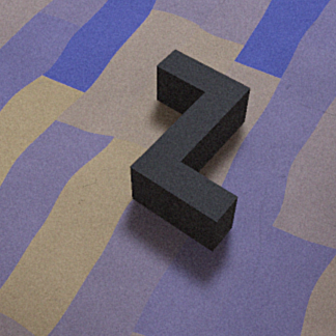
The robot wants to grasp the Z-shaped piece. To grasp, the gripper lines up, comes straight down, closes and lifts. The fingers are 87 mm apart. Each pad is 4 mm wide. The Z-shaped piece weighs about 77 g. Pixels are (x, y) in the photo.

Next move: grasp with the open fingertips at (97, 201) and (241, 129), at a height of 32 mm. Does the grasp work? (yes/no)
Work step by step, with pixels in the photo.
Way in: clear.
Between the pads: nothing. They close 3 mm short of it.
Answer: no
